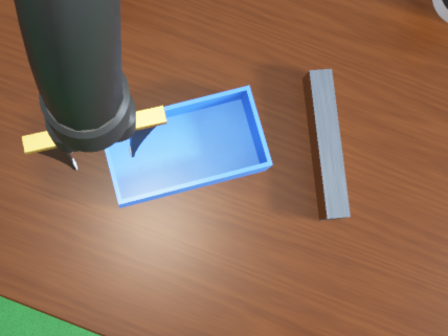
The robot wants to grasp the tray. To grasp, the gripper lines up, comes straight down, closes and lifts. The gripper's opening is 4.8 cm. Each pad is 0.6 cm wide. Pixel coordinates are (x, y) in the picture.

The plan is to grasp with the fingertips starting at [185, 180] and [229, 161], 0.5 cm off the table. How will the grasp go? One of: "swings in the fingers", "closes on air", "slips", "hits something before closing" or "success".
closes on air
